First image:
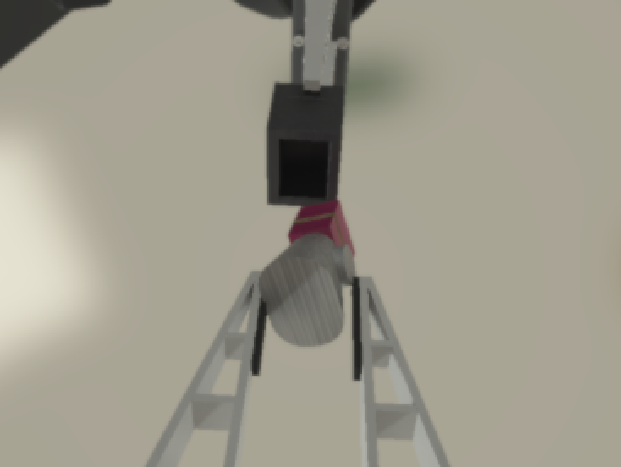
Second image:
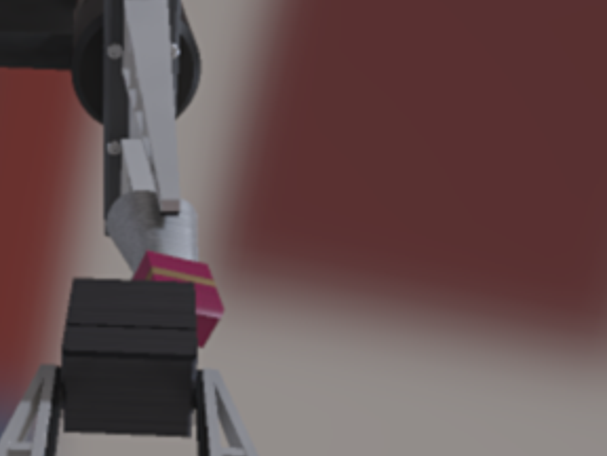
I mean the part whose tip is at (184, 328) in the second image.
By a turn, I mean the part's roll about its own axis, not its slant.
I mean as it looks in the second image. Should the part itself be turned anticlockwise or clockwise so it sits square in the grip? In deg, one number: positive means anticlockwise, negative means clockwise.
19
